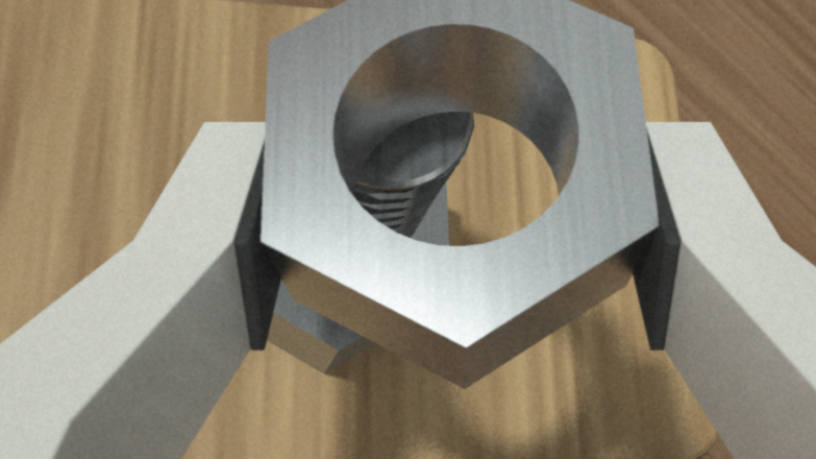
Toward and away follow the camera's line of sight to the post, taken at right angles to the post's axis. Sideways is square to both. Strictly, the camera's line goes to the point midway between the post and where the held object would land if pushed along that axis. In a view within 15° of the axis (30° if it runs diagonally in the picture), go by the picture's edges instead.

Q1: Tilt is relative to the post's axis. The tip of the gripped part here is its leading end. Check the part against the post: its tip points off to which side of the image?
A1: Right
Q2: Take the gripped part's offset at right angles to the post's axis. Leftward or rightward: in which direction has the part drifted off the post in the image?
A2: Rightward
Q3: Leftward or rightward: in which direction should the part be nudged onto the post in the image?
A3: Leftward
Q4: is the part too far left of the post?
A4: no
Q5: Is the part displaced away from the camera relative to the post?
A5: No
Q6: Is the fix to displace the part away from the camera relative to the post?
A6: Yes
